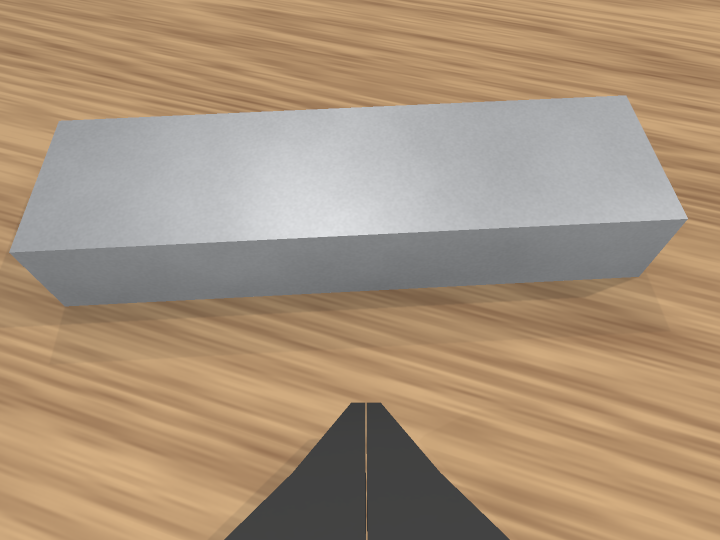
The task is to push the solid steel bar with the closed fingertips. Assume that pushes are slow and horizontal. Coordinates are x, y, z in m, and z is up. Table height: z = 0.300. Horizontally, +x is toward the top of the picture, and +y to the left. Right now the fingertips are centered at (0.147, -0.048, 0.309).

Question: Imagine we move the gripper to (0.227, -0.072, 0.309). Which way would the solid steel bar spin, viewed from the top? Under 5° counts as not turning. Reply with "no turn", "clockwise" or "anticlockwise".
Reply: anticlockwise

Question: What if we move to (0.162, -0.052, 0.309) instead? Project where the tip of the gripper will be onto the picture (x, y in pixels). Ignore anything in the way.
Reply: (383, 342)
